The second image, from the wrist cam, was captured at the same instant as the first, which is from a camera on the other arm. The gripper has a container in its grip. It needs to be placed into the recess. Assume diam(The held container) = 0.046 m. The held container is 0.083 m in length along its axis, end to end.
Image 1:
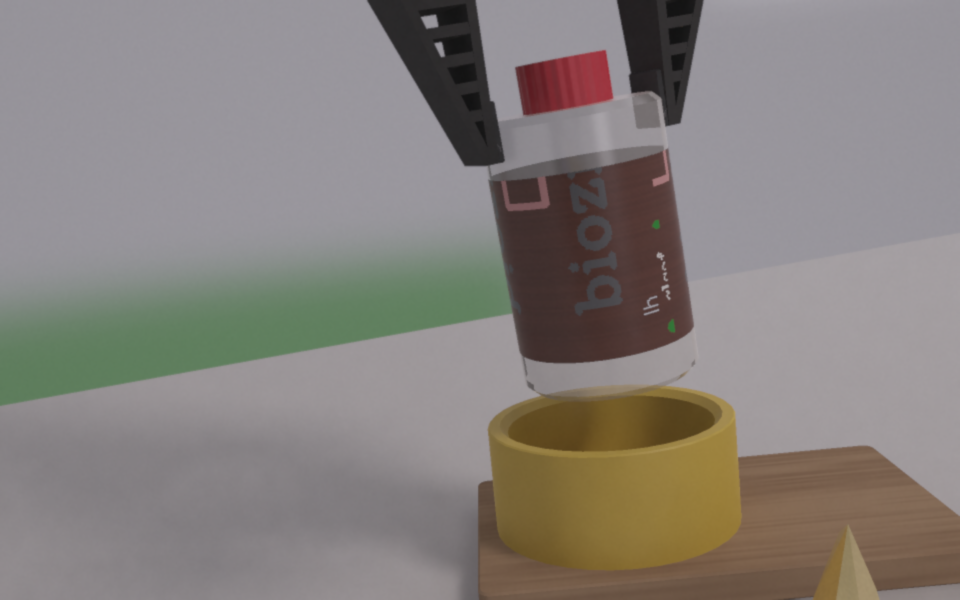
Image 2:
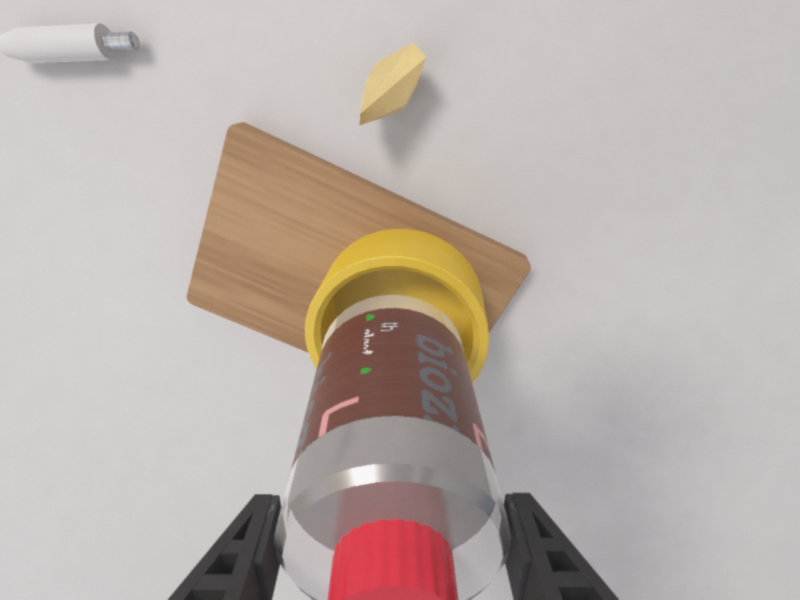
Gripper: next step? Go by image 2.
Swing the container's rear end 5° left, pivoting on its leading end. Then guide it straight in.
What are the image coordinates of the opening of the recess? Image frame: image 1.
(609, 416)
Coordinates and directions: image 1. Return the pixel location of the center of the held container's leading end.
(611, 374)
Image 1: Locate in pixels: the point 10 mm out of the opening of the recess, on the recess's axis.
(606, 380)
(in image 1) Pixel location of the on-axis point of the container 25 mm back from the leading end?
(596, 282)
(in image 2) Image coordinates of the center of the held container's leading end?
(392, 354)
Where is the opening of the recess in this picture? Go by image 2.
(395, 342)
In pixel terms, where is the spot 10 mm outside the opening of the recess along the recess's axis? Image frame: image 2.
(392, 358)
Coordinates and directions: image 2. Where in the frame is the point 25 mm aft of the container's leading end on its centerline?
(392, 403)
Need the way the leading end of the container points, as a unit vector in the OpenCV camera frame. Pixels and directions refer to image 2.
[-0.01, -0.46, 0.89]
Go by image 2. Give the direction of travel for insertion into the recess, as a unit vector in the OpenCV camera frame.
[0.08, -0.46, 0.88]
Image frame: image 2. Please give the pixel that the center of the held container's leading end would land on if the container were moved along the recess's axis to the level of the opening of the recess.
(395, 335)
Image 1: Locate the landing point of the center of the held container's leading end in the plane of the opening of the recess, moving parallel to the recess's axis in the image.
(615, 418)
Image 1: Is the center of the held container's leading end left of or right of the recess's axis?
right
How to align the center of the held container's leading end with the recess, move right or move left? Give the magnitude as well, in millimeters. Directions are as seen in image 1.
1.5 mm left
